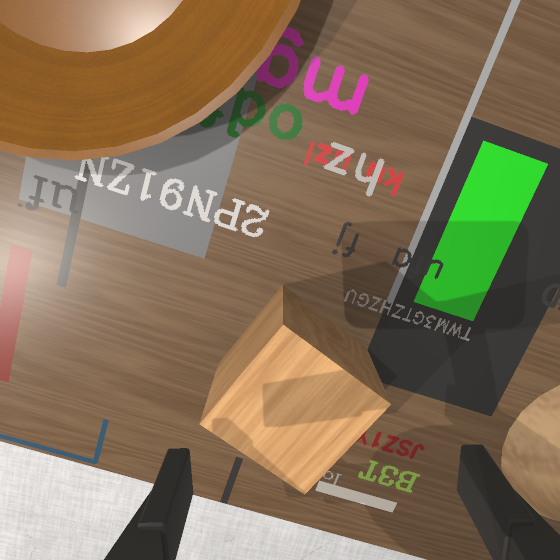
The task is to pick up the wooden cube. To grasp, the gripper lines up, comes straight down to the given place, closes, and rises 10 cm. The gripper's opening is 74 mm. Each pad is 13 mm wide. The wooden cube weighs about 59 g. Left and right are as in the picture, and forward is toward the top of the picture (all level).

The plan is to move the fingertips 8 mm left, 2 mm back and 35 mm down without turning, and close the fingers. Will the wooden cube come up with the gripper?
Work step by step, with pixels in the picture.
Open fingertips: [190, 409] and [398, 406]
Their height above the table: 39 mm
Way in: clear.
The fingers overlap it by 8 mm from their tips.
Width at the pads: 64 mm
Once gripped, the pads press on it head-on.
Weight: about 59 g
Center of mass: [293, 381], 2 mm horizontally from the middle of where it's gripped
The pads can hold that.
Answer: Yes.

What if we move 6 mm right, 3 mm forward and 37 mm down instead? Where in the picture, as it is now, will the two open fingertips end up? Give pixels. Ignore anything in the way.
[228, 392] and [436, 389]

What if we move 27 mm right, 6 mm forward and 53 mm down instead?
[286, 366] and [477, 363]

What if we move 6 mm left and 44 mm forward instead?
[158, 321] and [452, 316]
